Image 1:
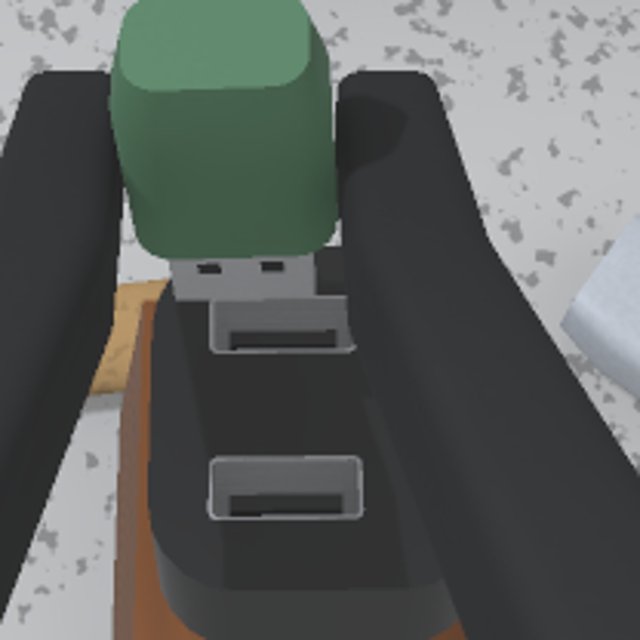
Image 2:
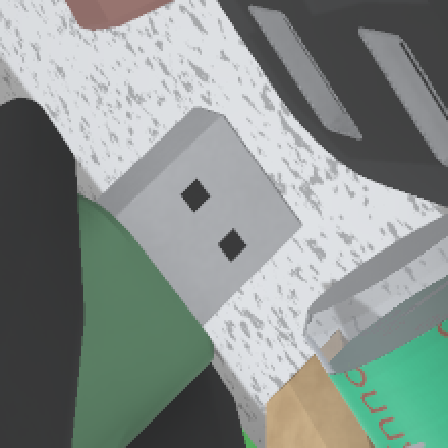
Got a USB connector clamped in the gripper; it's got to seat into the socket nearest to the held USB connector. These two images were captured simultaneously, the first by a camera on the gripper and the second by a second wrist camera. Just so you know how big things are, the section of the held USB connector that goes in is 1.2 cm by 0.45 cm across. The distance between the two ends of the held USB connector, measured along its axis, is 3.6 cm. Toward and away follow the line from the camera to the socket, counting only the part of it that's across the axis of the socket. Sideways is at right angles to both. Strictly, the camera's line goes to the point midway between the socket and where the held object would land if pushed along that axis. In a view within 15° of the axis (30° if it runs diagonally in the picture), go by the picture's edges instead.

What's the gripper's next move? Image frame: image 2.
Shift the USB connector 2.4 mm toward the top of the picture and 2.1 mm to the near side. Then slide it straight in.
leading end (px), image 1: (245, 275)
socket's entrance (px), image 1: (282, 324)
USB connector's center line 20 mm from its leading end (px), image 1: (229, 155)
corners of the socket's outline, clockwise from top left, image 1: (213, 300), (351, 298), (353, 348), (213, 350)
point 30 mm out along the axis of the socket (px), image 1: (278, 148)
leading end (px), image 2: (250, 164)
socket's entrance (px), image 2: (305, 72)
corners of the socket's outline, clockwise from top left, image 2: (250, 8), (283, 14), (361, 137), (326, 126)
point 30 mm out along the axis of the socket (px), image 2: (21, 328)
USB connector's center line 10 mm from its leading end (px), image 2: (160, 252)
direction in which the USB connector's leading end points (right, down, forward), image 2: [0.73, -0.64, 0.25]
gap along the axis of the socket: 7.8 mm
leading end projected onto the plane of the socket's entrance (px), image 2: (319, 101)
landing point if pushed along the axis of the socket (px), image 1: (247, 317)

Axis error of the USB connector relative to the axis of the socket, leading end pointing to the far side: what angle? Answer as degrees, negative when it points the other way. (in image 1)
0
